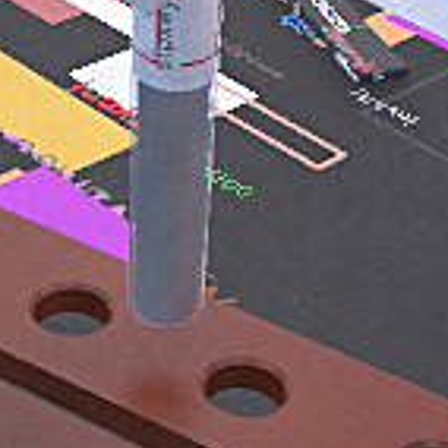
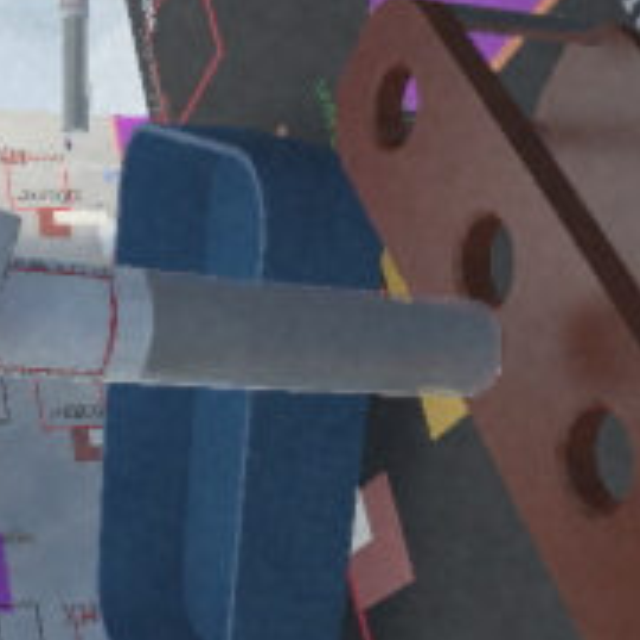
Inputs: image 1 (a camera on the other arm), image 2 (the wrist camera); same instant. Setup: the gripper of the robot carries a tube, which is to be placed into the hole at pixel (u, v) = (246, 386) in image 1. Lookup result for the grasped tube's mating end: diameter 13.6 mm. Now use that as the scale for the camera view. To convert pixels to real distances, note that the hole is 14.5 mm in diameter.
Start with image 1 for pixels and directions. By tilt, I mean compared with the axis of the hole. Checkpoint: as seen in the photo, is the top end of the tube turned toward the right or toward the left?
left

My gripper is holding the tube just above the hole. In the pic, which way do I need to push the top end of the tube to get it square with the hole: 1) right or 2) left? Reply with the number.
1

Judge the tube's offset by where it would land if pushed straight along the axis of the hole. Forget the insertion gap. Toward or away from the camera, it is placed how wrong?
Too far away from the camera

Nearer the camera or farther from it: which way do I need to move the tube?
Nearer the camera.

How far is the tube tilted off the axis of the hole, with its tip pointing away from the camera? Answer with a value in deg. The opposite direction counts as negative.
6

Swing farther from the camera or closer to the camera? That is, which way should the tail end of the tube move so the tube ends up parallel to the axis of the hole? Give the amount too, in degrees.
Farther, 6°

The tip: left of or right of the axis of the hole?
Left
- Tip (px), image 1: (165, 307)
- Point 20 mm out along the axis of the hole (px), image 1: (257, 298)
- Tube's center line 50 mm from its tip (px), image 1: (174, 79)
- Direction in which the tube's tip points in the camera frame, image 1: [-0.03, 0.75, 0.66]
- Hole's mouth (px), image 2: (482, 262)
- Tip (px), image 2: (476, 348)
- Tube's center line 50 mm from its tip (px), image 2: (150, 326)
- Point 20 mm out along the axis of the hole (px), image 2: (370, 263)
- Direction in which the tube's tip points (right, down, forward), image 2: [0.87, 0.11, 0.49]
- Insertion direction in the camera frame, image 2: [0.90, 0.02, 0.44]
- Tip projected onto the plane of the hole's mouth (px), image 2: (532, 345)
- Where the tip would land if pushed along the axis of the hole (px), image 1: (161, 351)
